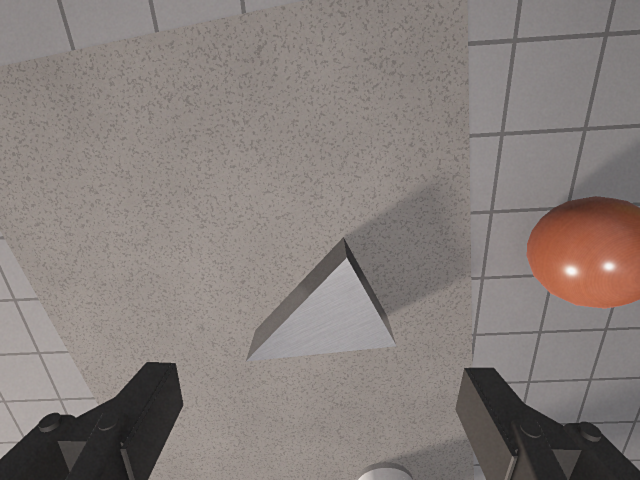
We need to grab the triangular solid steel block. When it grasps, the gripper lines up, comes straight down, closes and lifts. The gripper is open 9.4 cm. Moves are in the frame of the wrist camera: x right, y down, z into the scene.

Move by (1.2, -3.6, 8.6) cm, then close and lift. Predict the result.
It slips out of the fingers as they lift.

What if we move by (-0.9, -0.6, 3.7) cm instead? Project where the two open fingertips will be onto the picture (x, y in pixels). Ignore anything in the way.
(194, 335) and (403, 338)

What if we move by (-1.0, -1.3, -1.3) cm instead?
(129, 357) and (443, 362)
